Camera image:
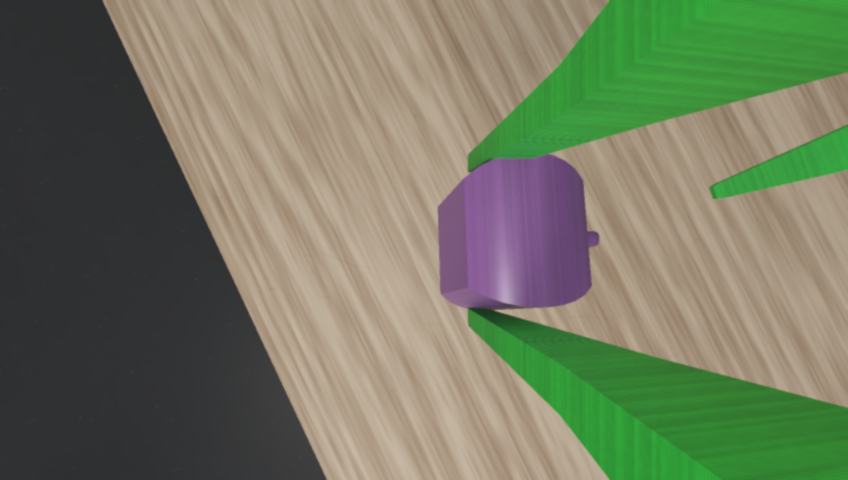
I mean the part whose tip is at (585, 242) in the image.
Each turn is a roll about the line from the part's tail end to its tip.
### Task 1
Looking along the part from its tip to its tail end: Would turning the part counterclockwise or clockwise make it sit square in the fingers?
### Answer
Counterclockwise
